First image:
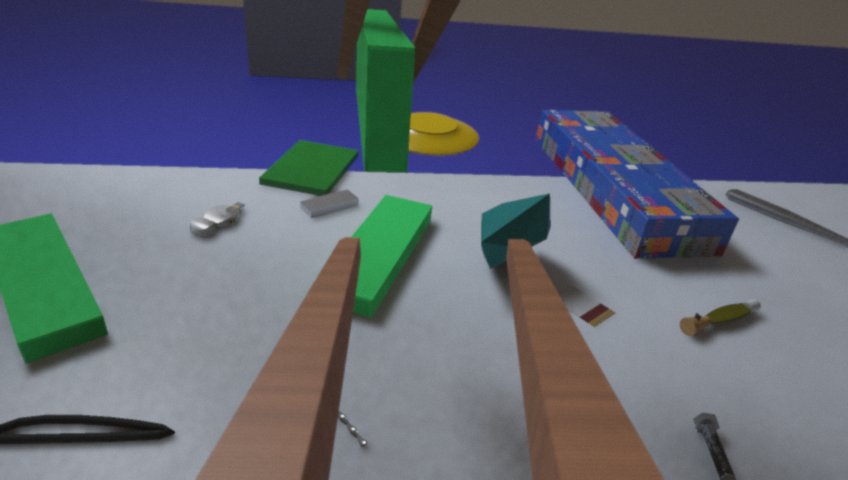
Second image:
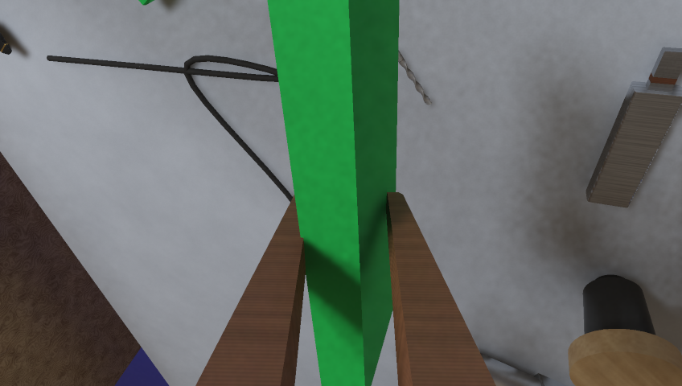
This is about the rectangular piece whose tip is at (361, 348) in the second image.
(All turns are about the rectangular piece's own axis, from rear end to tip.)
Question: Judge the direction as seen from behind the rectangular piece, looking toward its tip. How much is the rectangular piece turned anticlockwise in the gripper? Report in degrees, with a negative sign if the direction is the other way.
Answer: -17
